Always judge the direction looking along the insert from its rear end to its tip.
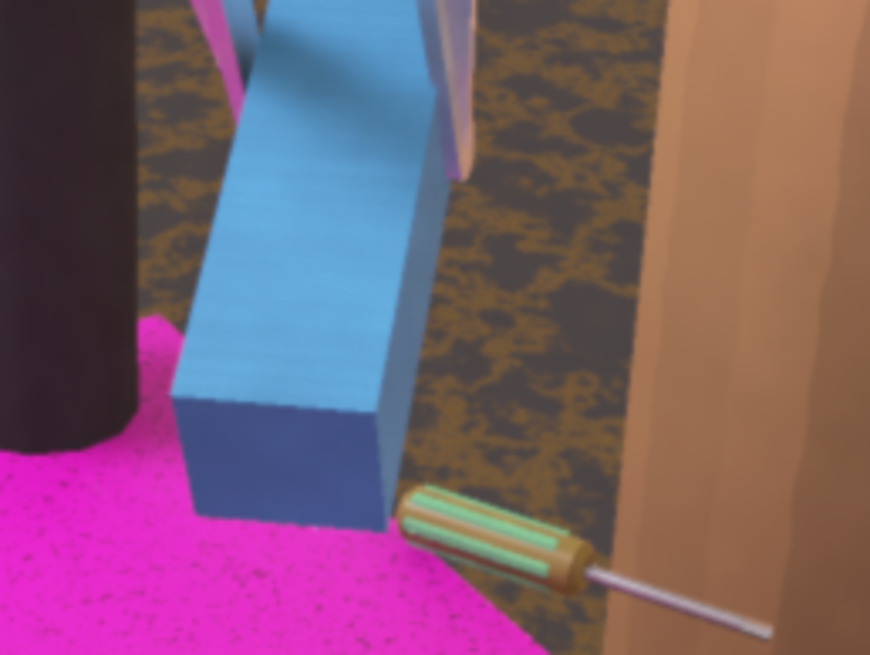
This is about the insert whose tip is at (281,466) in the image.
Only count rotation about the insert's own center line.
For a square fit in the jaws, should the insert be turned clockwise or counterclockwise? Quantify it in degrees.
Clockwise, 5 deg
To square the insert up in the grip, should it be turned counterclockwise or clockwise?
Clockwise
